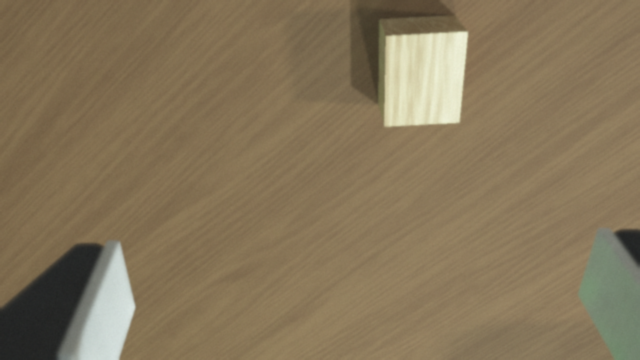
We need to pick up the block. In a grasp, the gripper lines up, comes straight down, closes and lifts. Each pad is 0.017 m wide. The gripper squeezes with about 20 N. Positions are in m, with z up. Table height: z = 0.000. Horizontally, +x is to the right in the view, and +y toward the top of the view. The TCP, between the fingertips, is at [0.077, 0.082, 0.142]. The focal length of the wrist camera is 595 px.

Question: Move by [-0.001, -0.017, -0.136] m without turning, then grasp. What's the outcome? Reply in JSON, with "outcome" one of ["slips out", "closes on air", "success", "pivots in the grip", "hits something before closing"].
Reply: {"outcome": "hits something before closing"}
